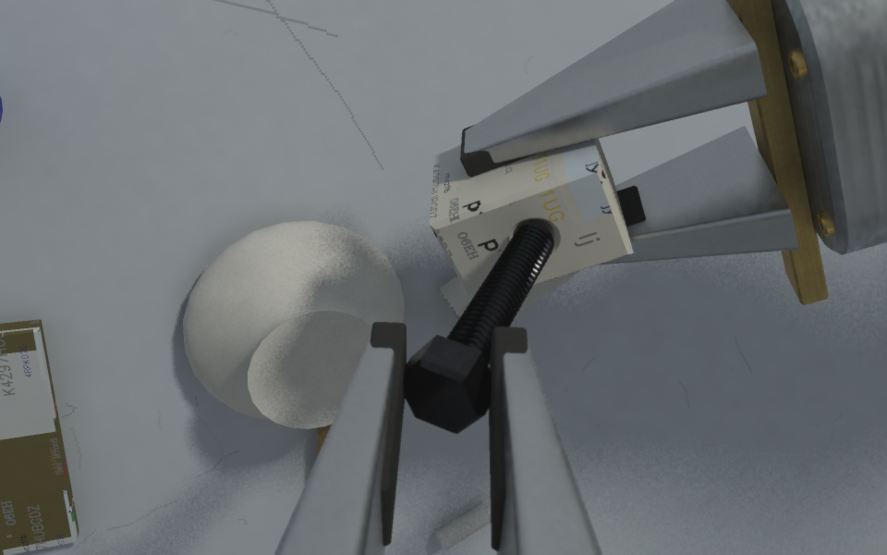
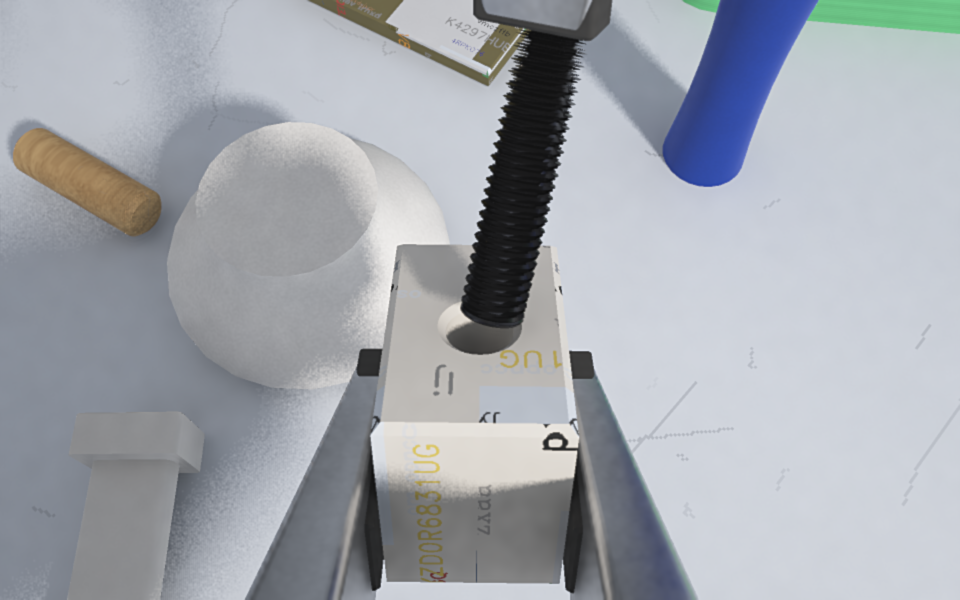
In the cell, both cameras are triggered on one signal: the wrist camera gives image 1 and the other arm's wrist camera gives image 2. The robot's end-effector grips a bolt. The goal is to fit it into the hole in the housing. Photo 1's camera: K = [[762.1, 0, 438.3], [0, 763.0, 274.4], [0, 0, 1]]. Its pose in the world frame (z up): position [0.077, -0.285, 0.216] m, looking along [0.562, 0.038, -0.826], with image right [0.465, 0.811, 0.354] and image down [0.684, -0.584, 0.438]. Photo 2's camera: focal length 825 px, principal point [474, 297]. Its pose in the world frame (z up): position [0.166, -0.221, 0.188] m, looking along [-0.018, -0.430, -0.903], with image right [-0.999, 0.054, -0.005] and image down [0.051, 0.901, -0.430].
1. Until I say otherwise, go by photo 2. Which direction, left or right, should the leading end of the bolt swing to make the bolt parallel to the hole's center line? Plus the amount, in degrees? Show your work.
Leading end at [491, 315]
30 mm back along its center line: [548, 58]
If it were straight, that would be at [497, 78]
The difference has a component of 53.8 px right
At about 9.9 px/mm, that's 53.8 / 9.9 = 5.4 mm
Its rear end leans asin(5.4 / 30) = 10° that way, so its leading end points left
Answer: 10 degrees right
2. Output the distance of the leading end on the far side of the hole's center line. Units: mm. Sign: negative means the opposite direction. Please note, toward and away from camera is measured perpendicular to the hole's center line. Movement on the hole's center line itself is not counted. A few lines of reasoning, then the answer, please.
Photo 2: leading end at [491, 315], hole at [479, 325]
Photo 1: leading end at [535, 239], hole at [534, 239]
Let g be the gap along the axis, d the offset away from photo 2's camera, and s the offset to the right in photo 2
s ≈ 1.3 mm
In photo 2 it looks 1.2 mm out along the axis: 0.75 g + 0.66 d - 0.01 s = 1.2
In photo 1 it looks 0.2 mm across the axis (right is positive): -0.97 d - 0.25 s = 0.2
Solving: g = 2.1 mm, d = -0.5 mm
Answer: -0.5
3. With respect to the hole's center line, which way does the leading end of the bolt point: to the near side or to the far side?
Near side
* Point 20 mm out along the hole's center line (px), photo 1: [541, 306]
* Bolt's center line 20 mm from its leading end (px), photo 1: [499, 298]
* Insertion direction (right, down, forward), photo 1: [0.04, -0.62, 0.78]
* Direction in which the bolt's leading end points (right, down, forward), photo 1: [0.40, -0.54, 0.74]
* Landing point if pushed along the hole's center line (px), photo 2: [490, 328]
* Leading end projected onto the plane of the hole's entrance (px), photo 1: [534, 233]
